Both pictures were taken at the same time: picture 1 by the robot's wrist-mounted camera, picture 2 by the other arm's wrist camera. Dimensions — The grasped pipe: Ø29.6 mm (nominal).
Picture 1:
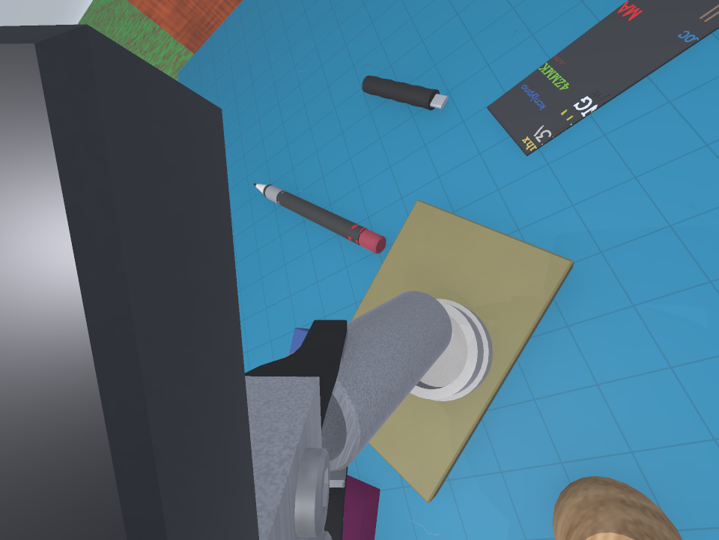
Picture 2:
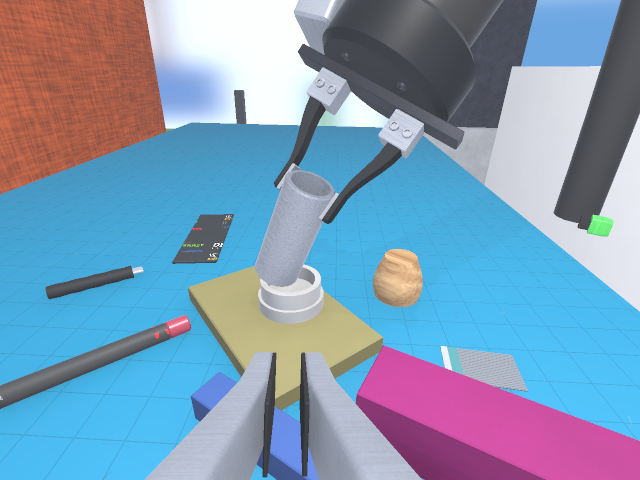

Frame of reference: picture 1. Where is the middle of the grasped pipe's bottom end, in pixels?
x=416, y=325
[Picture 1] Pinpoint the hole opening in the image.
x=427, y=347
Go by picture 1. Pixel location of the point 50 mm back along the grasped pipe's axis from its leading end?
x=350, y=379
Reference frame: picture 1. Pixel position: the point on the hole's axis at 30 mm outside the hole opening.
x=397, y=346
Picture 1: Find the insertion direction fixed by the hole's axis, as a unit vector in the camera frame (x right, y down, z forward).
[0.51, 0.21, 0.83]
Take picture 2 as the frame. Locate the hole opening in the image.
x=290, y=278
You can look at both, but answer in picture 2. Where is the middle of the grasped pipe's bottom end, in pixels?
x=276, y=270
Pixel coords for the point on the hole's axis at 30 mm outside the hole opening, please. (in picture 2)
x=289, y=238
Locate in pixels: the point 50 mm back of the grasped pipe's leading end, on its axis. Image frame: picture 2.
x=300, y=210
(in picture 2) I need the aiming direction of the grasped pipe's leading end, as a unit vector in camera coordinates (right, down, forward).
[-0.35, 0.75, 0.57]
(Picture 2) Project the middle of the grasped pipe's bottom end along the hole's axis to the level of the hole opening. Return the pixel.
x=277, y=277
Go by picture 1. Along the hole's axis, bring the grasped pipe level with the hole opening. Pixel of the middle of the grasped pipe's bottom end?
x=421, y=326
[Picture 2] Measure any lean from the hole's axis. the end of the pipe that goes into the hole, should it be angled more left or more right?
right
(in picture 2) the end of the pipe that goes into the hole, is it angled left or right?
left
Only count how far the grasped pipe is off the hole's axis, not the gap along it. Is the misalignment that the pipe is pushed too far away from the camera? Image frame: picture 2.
Yes
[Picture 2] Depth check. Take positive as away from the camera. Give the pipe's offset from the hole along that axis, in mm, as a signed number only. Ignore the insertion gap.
+2
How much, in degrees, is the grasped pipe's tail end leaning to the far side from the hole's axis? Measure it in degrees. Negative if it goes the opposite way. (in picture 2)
-12.7
